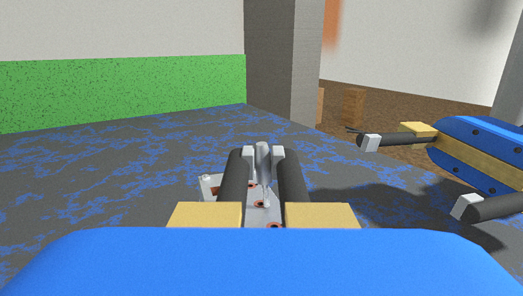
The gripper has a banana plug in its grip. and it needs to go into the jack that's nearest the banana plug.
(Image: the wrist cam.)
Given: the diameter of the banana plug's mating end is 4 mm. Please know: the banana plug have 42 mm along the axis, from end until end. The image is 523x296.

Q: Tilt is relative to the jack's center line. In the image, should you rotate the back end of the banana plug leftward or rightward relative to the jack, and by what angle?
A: Rightward, 5°
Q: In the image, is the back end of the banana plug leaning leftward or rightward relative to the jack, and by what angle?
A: Leftward, 5°
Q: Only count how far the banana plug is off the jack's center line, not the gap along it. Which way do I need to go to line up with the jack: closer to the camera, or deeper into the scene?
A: Deeper into the scene.
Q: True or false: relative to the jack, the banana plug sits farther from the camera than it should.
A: False
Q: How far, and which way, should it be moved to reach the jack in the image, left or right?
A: 4 mm left
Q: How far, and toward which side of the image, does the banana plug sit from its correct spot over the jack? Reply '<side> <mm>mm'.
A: right 4mm
